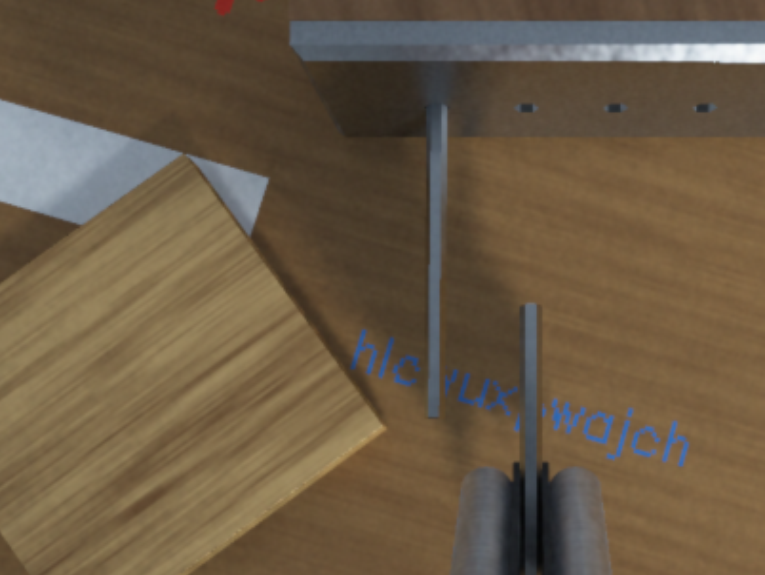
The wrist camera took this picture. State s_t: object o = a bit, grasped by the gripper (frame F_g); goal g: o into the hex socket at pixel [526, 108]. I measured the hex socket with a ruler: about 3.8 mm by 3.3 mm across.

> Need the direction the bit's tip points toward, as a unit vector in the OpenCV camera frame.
[0.00, -1.00, 0.08]
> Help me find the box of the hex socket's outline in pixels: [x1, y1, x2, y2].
[514, 103, 538, 112]
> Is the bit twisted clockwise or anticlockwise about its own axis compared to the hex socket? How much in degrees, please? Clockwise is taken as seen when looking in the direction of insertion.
Can't tell exactly from this view: somewhere between 30.0° clockwise and 10.0° anticlockwise. A closer look or another angle would help.
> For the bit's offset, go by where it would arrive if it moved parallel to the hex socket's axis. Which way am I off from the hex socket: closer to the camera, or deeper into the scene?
Closer to the camera.
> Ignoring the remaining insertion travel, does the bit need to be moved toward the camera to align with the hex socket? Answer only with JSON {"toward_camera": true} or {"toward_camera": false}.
{"toward_camera": false}
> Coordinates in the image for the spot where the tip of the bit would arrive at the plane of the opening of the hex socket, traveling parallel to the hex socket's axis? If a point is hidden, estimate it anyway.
(530, 90)
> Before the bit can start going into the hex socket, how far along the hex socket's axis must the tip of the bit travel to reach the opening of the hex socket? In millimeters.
31.1 mm
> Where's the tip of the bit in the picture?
(530, 305)
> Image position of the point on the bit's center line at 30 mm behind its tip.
(530, 520)
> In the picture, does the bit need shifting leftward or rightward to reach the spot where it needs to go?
It needs shifting leftward.
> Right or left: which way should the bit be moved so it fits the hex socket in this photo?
left
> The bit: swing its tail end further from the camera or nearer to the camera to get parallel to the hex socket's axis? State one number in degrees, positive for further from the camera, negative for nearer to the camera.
0.7
